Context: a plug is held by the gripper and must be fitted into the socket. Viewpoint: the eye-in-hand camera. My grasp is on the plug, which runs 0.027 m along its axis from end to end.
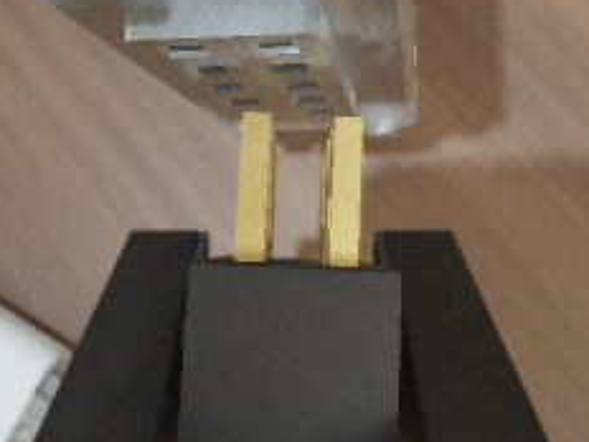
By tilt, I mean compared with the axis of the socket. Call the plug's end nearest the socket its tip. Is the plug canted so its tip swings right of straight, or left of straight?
Right
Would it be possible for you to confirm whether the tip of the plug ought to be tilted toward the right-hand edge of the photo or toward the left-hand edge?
It ought to be tilted toward the left-hand edge.
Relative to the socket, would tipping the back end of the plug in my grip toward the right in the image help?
Yes
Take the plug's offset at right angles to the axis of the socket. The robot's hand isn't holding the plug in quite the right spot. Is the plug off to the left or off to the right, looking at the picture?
It's off to the right.
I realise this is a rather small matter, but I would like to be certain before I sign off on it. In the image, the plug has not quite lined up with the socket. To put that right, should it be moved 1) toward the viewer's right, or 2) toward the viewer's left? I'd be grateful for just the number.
2
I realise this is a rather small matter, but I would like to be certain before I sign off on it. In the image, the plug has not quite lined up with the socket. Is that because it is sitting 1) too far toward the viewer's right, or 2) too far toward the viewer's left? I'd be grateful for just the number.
1
